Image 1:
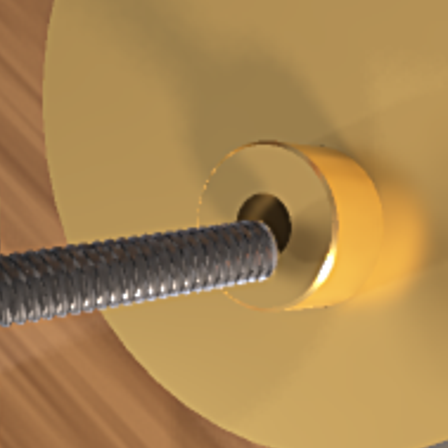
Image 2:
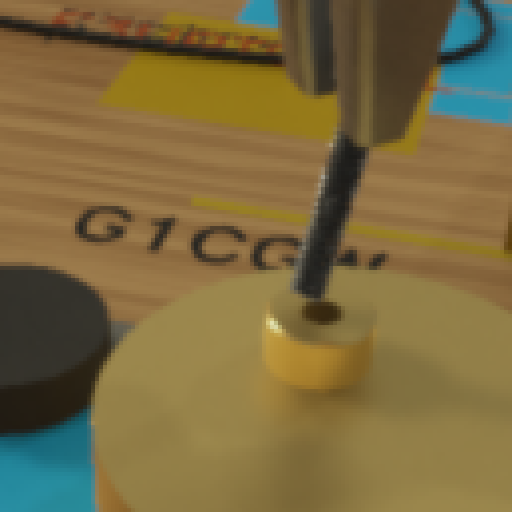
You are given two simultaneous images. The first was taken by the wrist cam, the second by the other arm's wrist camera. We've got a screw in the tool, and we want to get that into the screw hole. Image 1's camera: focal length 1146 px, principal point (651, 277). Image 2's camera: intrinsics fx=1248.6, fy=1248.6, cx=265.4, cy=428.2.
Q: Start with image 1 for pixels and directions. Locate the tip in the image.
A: (261, 249)
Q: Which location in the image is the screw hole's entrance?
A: (263, 226)
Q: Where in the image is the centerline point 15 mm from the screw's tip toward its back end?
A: (110, 273)
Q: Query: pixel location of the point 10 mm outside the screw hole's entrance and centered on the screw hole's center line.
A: (191, 226)
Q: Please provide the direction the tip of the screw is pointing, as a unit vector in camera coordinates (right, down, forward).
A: [0.61, -0.16, 0.78]
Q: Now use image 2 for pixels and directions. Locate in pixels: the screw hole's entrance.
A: (322, 312)
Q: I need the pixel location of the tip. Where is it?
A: (306, 293)
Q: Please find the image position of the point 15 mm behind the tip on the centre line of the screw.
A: (335, 198)
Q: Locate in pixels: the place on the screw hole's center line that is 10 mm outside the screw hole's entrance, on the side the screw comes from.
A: (327, 256)
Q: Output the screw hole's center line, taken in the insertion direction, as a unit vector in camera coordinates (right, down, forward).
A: [-0.05, 0.76, 0.65]
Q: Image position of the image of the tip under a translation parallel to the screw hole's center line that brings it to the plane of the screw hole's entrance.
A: (305, 307)
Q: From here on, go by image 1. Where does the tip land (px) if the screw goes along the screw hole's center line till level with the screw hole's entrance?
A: (278, 248)
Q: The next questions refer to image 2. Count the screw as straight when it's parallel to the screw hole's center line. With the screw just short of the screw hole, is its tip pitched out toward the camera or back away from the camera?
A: Out toward the camera
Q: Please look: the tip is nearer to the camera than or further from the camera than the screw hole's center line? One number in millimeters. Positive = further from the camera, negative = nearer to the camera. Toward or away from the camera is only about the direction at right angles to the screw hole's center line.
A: 1
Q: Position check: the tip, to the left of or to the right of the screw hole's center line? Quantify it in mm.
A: 3 mm left
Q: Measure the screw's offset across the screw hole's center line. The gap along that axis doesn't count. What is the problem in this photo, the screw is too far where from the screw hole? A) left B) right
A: A
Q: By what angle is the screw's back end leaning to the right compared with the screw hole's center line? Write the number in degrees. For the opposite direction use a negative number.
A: 12
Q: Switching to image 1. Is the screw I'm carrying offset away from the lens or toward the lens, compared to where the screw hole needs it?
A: It's offset toward the lens.
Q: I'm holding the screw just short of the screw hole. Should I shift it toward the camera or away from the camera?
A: I should shift it away from the camera.
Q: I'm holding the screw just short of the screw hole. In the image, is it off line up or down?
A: down
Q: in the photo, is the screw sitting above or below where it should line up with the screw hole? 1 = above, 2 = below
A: 2
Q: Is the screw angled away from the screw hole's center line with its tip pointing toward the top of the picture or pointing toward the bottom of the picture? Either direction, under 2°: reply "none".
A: up
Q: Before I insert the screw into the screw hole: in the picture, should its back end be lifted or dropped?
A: Lifted
